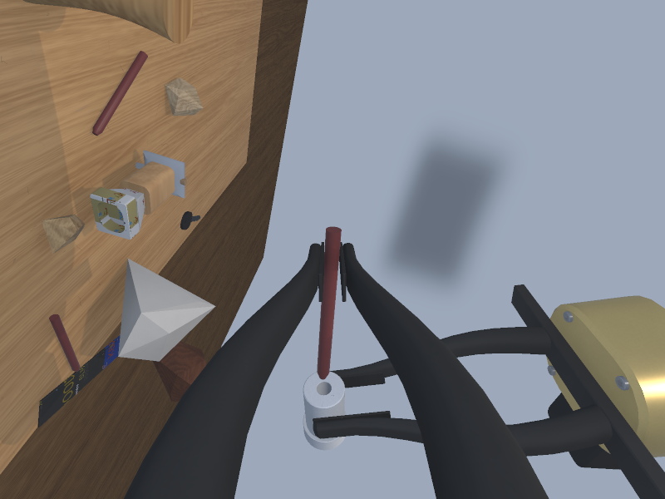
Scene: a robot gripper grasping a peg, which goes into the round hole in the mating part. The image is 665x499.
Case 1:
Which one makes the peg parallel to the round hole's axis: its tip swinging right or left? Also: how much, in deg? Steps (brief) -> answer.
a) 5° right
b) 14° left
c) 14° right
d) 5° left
Tip at (322, 376)
50 mm back along its center line: (329, 280)
If it were straight, that would be at (319, 291)
The difference has a component of 11.3 px right
At about 2.7 px/mm, that's 11.3 / 2.7 = 4.2 mm
Its rear end leans asin(4.2 / 50) = 5° that way, so its tip points left
=> a
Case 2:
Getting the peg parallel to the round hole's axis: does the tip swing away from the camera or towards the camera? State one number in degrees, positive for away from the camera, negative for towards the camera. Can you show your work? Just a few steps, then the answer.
Tip at (322, 376)
50 mm back along its center line: (329, 280)
If it were straight, that would be at (319, 291)
The difference has a component of 11.3 px away from the camera
At about 1.74 px/mm, that's 11.3 / 1.74 = 6.5 mm
Its rear end leans asin(6.5 / 50) = 7° that way, so its tip points towards the camera
=> +7
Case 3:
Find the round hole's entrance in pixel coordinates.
(323, 388)
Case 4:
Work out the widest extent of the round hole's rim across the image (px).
15 px
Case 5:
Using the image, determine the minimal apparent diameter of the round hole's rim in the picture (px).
13 px
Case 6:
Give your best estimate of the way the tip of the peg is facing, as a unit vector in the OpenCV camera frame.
[-0.07, 0.90, 0.44]
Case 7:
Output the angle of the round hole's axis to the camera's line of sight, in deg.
34°
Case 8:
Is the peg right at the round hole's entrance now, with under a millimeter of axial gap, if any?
no
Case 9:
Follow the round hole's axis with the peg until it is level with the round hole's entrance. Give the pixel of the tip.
(323, 387)
